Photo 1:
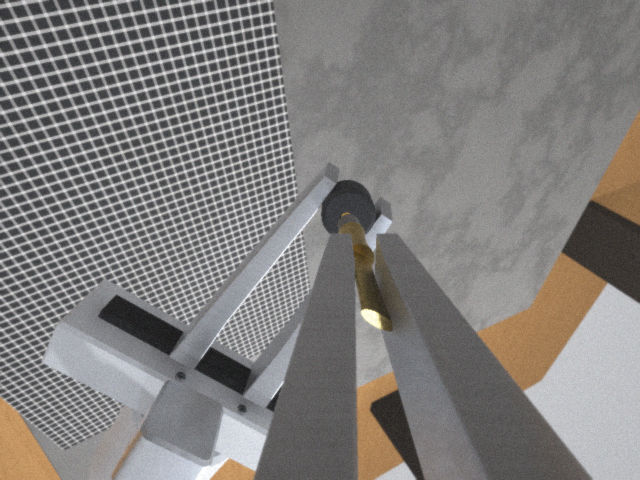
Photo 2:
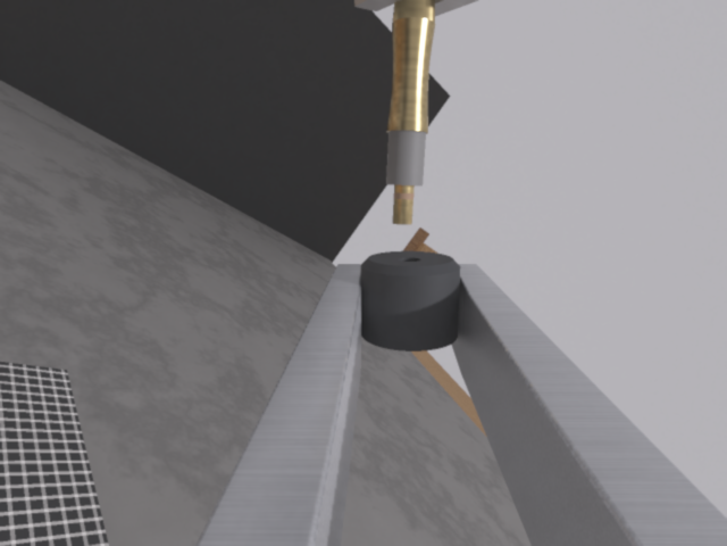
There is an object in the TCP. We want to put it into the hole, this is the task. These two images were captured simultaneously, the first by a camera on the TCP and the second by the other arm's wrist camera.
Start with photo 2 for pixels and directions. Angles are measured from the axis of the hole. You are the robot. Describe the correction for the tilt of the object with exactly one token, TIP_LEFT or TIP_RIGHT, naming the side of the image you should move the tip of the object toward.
TIP_RIGHT

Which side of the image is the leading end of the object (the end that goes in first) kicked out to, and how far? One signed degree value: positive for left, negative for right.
2°

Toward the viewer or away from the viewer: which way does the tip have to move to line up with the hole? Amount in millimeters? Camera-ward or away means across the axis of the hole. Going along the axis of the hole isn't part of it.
toward, 2.2 mm

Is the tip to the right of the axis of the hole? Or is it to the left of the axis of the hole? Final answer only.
left
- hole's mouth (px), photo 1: (345, 219)
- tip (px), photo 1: (346, 217)
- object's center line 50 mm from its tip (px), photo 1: (365, 278)
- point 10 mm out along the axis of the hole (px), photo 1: (346, 227)
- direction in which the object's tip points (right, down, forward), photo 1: [-0.03, -0.34, 0.94]
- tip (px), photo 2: (402, 224)
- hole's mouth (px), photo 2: (409, 259)
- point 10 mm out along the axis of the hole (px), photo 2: (410, 209)
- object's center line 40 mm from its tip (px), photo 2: (414, 11)
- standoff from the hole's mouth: 6.9 mm
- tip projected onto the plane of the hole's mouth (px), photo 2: (401, 257)
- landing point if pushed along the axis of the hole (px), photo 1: (345, 212)
